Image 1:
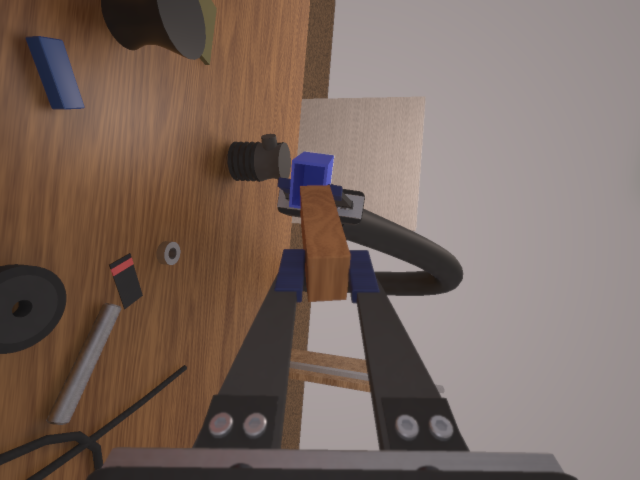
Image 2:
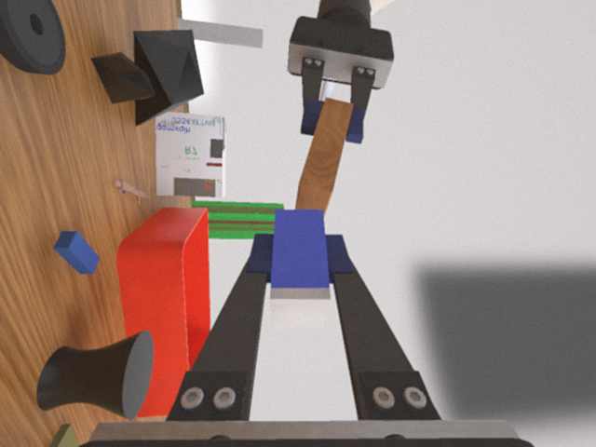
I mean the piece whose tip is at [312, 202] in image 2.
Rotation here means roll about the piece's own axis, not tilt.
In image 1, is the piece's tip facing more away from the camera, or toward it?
Away

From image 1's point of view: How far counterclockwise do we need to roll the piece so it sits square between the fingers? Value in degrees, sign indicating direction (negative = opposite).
0
